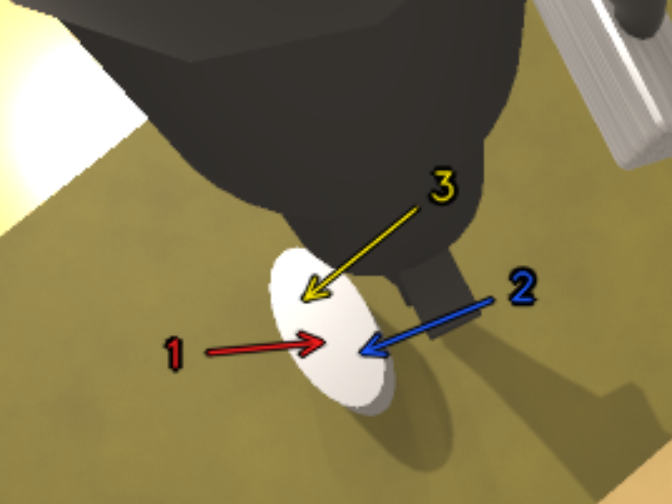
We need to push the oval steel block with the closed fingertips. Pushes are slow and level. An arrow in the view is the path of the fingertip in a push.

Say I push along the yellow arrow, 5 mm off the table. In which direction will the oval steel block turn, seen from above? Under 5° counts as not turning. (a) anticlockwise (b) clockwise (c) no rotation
a
